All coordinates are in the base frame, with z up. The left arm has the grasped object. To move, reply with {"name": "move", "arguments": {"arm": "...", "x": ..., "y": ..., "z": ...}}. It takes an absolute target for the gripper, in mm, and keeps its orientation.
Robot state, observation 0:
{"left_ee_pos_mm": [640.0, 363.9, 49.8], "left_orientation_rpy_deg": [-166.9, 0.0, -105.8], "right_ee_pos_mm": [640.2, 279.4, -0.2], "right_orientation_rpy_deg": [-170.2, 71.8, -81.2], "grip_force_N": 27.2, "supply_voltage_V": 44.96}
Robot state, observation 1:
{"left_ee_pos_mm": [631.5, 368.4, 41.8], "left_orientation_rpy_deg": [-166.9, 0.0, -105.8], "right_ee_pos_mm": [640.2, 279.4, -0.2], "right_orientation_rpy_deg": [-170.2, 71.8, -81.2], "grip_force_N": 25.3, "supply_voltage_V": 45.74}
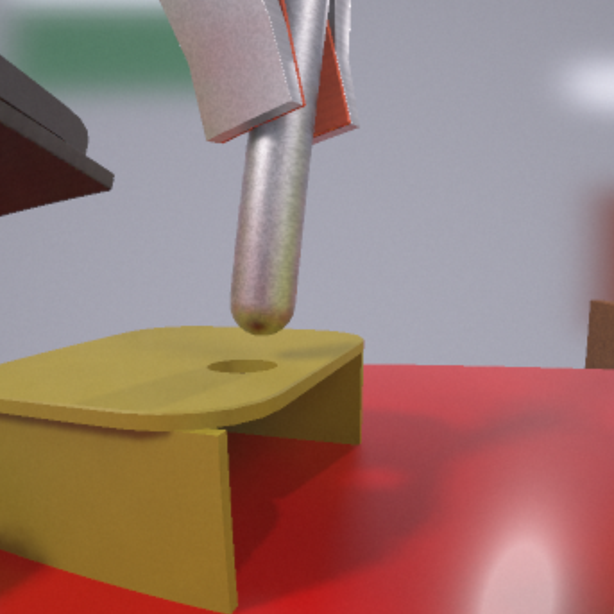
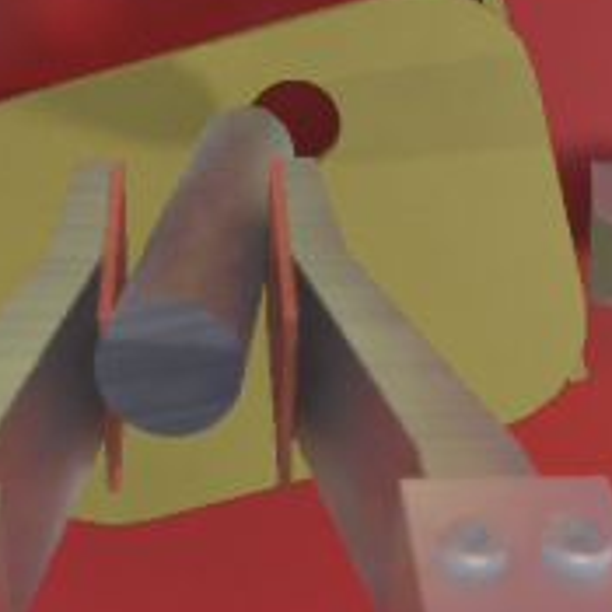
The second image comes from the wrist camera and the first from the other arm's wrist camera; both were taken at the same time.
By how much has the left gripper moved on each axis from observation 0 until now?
[-8.5, 4.5, -8.0]
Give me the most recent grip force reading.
25.3 N
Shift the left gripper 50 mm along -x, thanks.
{"name": "move", "arguments": {"arm": "left", "x": 581.5, "y": 368.4, "z": 41.8}}
